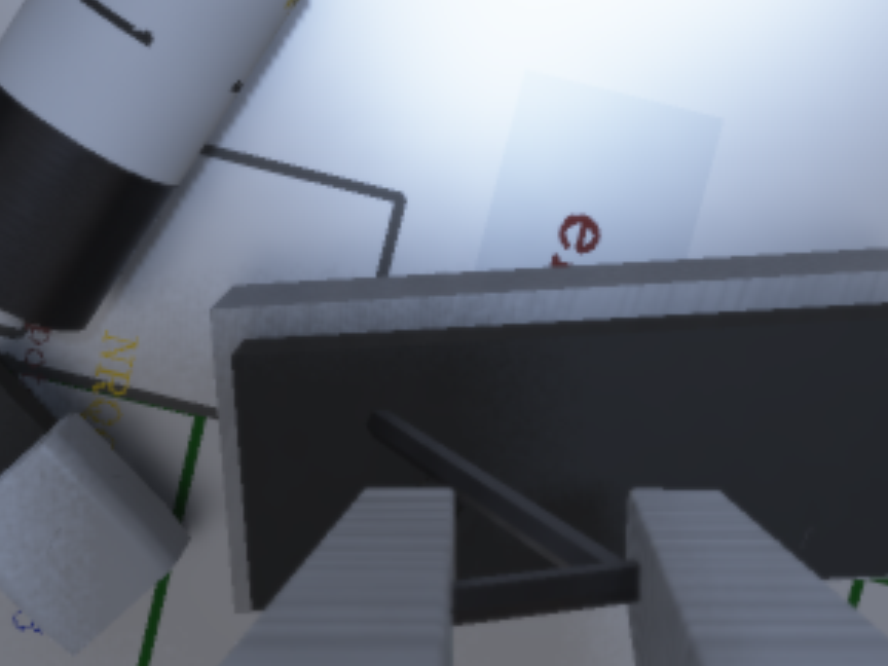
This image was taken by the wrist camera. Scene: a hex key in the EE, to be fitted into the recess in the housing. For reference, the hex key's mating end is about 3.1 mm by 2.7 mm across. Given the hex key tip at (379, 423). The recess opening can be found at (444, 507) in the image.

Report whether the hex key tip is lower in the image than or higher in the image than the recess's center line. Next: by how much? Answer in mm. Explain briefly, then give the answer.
Tip at (379, 423), recess at (444, 507)
Gap along the axis ≈ 12.6 mm
Pushed straight in, it lands at (386, 397)
Its miss has a component of 110.7 px toward the top of the picture
Scale that way ≈ 8.89 px/mm
Offset = 110.7 / 8.89 = 12.5 mm
Answer: 12.5 mm higher

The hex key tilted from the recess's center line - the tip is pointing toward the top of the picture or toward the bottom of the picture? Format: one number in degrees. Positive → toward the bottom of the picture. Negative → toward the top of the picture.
0

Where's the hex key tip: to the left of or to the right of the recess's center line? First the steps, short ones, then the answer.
Tip at (379, 423), recess at (444, 507)
Gap along the axis ≈ 12.6 mm
Pushed straight in, it lands at (386, 397)
Its miss has a component of 56.8 px to the left
Scale that way ≈ 9.11 px/mm
Offset = 56.8 / 9.11 = 6.2 mm
Answer: left

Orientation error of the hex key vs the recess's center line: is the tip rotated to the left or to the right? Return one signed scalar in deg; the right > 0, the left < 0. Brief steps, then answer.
Tip at (379, 423)
50 mm back along its center line: (585, 560)
If it were straight, that would be at (335, 579)
The difference has a component of 249.2 px to the right
At about 13.56 px/mm, that's 249.2 / 13.56 = 18.4 mm
Its tail end leans asin(18.4 / 50) = 22° that way, so its tip points to the left
Answer: -22

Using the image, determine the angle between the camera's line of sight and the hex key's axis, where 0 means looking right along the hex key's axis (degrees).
22

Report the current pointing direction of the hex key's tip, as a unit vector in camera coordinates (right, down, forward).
[-0.36, -0.12, 0.92]
